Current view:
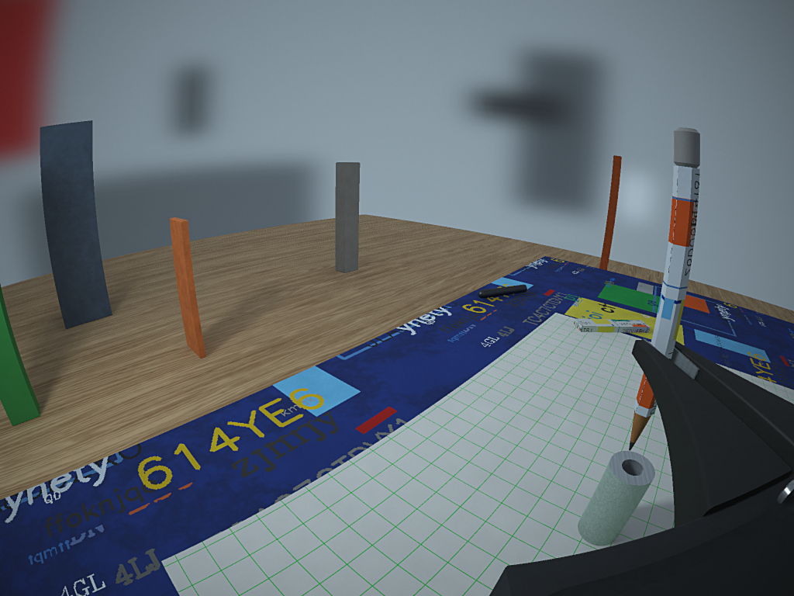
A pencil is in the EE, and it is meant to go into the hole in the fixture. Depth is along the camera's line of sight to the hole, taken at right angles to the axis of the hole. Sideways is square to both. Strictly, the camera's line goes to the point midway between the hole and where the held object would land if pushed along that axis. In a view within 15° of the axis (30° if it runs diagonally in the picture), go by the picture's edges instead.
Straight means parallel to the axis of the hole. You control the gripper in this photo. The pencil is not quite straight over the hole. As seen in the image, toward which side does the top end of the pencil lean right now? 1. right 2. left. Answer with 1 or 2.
2

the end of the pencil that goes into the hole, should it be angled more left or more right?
left

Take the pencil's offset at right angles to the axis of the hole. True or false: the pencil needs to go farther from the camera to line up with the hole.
True

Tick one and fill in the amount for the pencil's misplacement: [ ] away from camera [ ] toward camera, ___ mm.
Toward camera, 7 mm

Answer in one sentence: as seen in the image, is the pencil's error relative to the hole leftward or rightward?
Its error is leftward.

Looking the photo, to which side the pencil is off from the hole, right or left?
Left

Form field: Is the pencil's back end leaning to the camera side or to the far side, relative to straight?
The back end leans 4° to the camera side.

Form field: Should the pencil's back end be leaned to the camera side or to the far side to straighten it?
The back end should be leaned 4° to the far side.
